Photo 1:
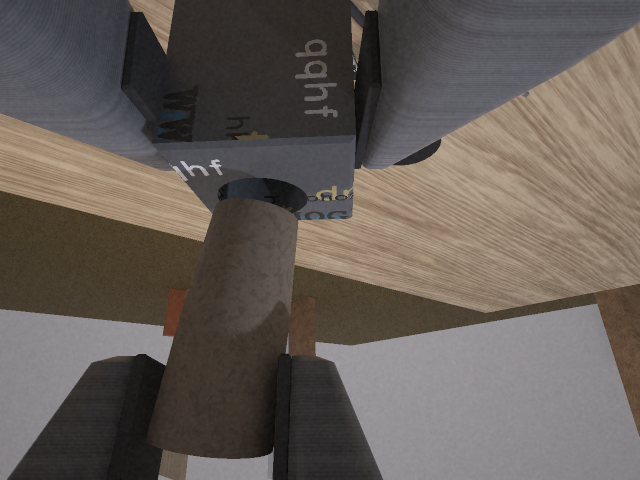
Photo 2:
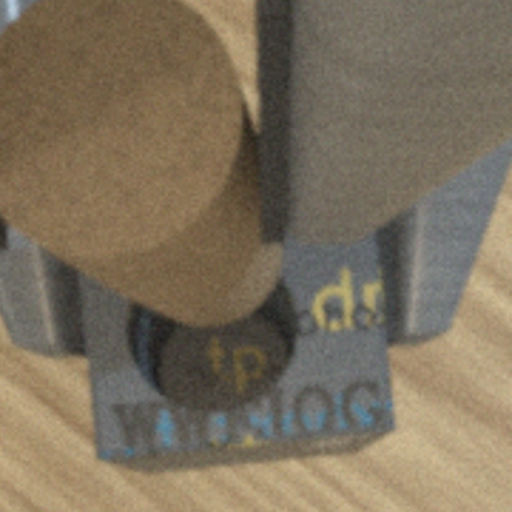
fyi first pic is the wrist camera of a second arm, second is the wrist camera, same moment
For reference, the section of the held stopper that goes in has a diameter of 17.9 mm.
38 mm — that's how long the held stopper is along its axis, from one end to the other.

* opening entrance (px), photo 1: (263, 199)
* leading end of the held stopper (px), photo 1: (257, 216)
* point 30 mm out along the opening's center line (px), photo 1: (255, 349)
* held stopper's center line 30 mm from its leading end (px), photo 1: (222, 389)
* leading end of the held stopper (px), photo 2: (208, 251)
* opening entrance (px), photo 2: (212, 326)
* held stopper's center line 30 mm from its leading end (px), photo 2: (131, 155)
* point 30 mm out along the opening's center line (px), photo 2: (193, 263)
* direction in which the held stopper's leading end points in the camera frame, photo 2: [0.12, 0.05, 0.99]
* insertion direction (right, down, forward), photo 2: [-0.02, 0.05, 1.00]
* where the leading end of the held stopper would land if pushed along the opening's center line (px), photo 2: (211, 265)
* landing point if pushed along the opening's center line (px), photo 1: (258, 184)

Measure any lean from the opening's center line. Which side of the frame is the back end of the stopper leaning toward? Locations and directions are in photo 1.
Left

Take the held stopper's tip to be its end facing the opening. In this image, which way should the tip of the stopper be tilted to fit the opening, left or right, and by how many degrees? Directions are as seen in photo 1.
Left, 8 degrees

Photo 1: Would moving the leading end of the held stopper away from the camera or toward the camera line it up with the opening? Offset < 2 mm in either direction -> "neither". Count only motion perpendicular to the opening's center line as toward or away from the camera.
away

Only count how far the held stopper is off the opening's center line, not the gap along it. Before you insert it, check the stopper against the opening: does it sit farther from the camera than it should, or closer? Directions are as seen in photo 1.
Closer

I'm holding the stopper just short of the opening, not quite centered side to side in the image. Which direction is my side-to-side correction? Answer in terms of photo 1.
Rightward.

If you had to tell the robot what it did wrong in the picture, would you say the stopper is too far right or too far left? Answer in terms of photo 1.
I'd say it's too far left.

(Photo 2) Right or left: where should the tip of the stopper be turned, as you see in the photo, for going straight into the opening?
left

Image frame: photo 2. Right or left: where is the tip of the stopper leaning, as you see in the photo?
right
